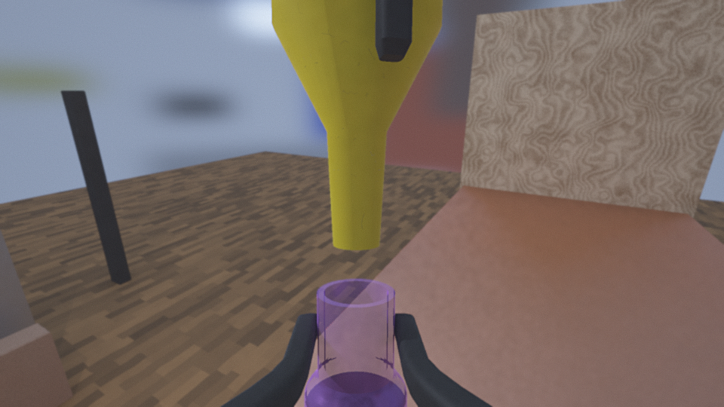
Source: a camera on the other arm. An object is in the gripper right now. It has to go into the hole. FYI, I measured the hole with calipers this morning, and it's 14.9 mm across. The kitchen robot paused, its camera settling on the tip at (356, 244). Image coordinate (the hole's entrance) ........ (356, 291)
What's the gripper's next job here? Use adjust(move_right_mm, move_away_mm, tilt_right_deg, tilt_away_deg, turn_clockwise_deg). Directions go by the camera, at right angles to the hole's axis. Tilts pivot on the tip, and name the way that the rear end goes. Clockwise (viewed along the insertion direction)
adjust(0.0, -0.3, 0, 0, 0)
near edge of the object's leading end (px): (356, 250)
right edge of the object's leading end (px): (379, 244)
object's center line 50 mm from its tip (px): (357, 15)
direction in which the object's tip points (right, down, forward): [0.00, 0.99, 0.10]
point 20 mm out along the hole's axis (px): (356, 205)
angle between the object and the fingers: 0°
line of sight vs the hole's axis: 69°
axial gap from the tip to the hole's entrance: 11.0 mm
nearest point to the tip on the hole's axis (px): (356, 244)
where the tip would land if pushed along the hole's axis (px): (356, 291)
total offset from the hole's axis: 0.3 mm
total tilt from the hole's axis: 0°
